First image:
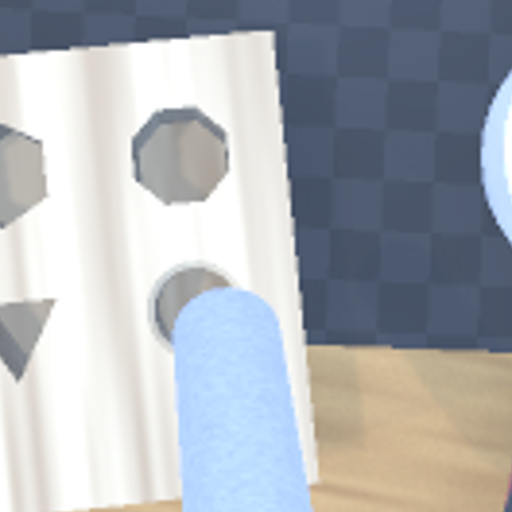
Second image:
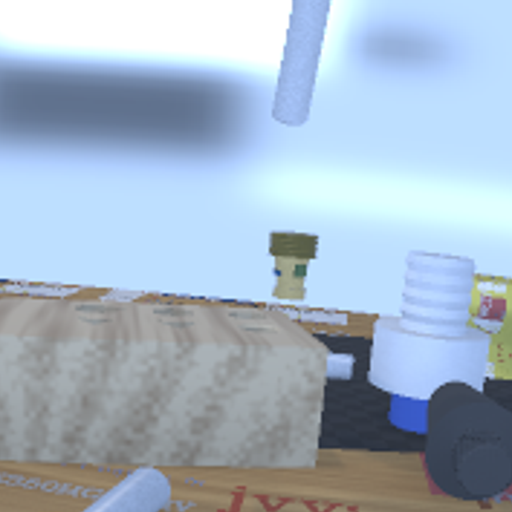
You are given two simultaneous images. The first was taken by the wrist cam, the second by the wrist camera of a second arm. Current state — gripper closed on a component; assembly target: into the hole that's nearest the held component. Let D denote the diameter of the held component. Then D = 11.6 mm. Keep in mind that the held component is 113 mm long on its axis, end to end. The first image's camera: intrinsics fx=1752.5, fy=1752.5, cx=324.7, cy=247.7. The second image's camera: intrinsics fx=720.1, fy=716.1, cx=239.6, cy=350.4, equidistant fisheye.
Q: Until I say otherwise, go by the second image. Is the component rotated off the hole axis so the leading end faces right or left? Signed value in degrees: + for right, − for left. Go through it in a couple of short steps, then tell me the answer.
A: Leading end at (289,120)
30 mm back along its center line: (305,31)
If it were straight, that would be at (296,30)
The difference has a component of 9.3 px right
At about 3.2 px/mm, that's 9.3 / 3.2 = 2.9 mm
Its tail end leans asin(2.9 / 30) = 6° that way, so its leading end points left
So: -6
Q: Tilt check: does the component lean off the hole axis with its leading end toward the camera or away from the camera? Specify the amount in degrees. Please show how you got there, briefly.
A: If it were straight, the component would be seen about 96° from end-on
It's seen about 71° from end-on
Its tail end leans 96 - 71 = 25° toward the camera, so its leading end points away from the camera
So: Away, 25°
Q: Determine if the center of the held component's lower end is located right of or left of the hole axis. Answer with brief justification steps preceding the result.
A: Leading end at (289,120), hole at (260,328)
Gap along the axis ≈ 68.7 mm
Pushed straight in, it lands at (271,328)
Its miss has a component of 11.2 px right
Scale that way ≈ 3.04 px/mm
Offset = 11.2 / 3.04 = 3.7 mm
So: Right
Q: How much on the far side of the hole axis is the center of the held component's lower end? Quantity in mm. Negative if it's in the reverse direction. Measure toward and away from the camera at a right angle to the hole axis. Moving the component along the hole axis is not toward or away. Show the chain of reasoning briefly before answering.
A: Leading end at (289,120), hole at (260,328)
Gap along the axis ≈ 68.7 mm
Pushed straight in, it lands at (271,328)
Its miss has a component of 0.2 px away from the camera
Scale that way ≈ 0.55 px/mm
Offset = 0.2 / 0.55 = 0.4 mm
So: 0.4
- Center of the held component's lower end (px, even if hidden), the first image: (226,330)
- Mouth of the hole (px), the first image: (196,310)
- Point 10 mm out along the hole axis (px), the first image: (196,312)
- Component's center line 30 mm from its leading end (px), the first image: (244,483)
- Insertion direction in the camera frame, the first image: [-0.07, 0.00, 1.00]
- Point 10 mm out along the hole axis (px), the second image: (262,298)
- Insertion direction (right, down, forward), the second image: [-0.08, 0.97, 0.22]
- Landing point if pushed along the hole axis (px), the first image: (221,310)
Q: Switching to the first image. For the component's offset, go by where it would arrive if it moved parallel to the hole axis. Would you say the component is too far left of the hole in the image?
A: No
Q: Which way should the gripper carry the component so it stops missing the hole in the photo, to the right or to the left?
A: It should carry it to the left.
